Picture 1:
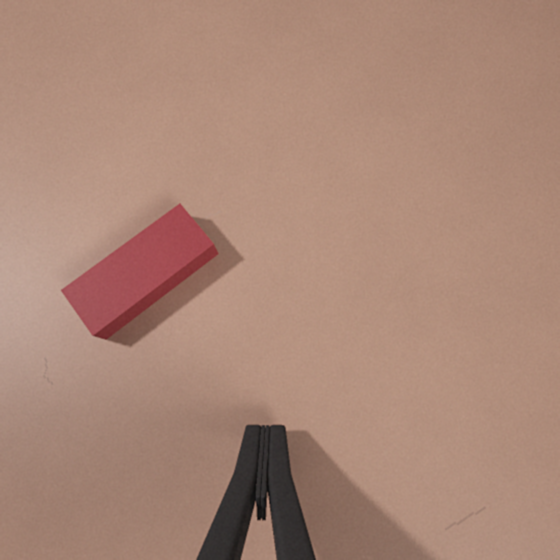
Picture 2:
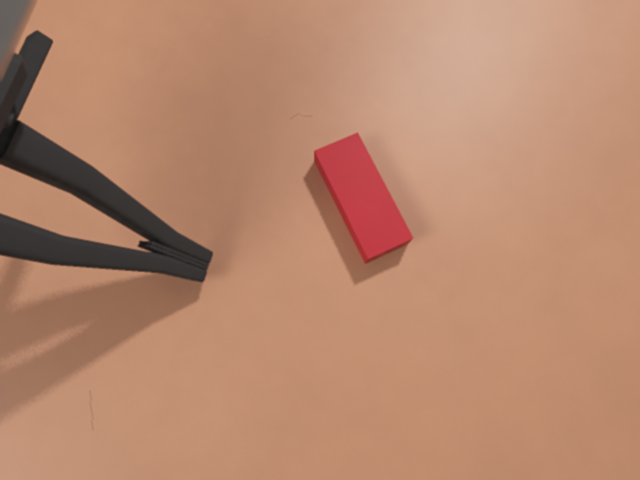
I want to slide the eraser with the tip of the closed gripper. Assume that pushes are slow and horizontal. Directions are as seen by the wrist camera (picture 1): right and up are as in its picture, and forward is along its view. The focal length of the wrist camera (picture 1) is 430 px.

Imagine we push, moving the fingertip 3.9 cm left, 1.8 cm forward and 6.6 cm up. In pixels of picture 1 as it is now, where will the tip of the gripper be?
(173, 260)

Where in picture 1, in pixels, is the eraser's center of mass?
(143, 271)

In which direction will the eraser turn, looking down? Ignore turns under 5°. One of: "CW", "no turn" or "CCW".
CCW

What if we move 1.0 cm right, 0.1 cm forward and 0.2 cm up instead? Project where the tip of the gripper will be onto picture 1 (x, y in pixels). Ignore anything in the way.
(294, 430)
